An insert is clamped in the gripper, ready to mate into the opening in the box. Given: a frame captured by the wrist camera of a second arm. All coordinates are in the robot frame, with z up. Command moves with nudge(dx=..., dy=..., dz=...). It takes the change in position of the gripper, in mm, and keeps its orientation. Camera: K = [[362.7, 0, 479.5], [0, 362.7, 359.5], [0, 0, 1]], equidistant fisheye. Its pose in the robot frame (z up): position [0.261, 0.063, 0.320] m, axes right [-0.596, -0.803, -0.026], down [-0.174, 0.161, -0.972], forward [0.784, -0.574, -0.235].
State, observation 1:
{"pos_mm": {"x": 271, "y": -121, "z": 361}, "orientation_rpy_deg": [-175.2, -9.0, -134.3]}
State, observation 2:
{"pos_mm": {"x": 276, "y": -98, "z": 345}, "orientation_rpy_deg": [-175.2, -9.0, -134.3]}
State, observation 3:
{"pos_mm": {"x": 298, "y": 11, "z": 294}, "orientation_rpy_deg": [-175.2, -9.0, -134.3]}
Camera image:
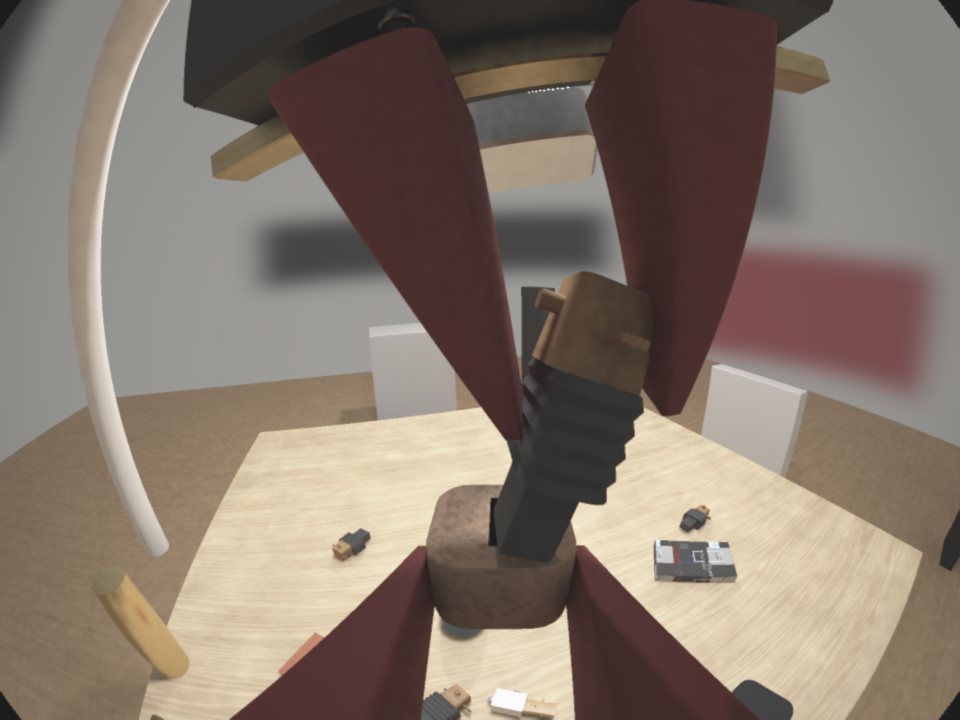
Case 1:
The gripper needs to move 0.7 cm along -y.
nudge(dx=0, dy=-7, dz=0)
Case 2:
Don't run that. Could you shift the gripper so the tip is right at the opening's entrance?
nudge(dx=7, dy=-6, dz=-3)
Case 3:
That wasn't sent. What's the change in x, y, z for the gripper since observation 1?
{"x": 27, "y": 132, "z": -67}
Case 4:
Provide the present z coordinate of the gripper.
294 mm
